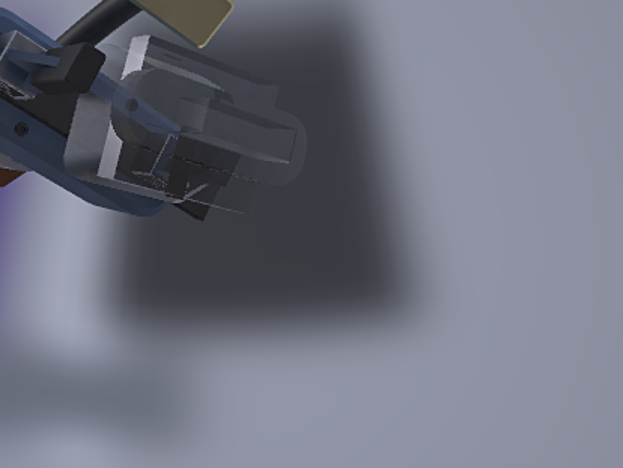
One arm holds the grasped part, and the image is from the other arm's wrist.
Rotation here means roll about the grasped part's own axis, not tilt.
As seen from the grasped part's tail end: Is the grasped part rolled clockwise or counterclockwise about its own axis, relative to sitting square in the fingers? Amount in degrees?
15° clockwise

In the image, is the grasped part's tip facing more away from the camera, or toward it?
toward

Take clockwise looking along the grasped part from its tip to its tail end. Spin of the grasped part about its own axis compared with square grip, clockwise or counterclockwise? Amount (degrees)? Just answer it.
15° counterclockwise

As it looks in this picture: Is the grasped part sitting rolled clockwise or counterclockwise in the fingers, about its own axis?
counterclockwise
